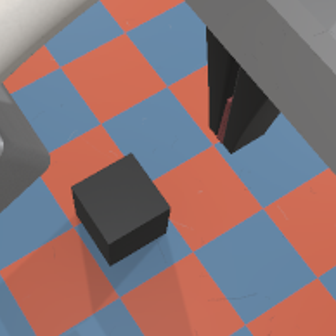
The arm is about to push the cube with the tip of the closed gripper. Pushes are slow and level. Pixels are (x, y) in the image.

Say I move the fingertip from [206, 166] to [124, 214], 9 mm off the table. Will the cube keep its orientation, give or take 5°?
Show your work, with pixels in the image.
In the image, it goes mostly left.
The center of mass is at [120, 210]. Projected to the push's height, it's at [120, 216].
The push's line passes through the center of mass.
Pushing left, through the center of mass, slides it with almost no turn.
Answer: Yes.
